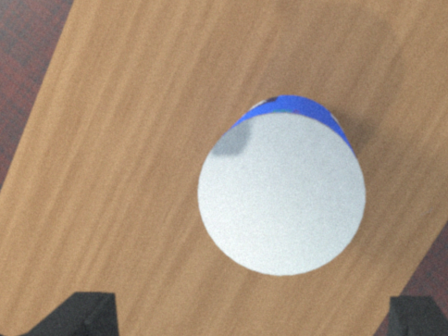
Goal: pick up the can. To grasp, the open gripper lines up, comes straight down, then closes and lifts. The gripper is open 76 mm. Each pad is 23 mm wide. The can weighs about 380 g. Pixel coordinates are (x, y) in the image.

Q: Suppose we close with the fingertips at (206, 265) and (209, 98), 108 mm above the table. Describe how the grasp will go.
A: It slips out as the fingers close.
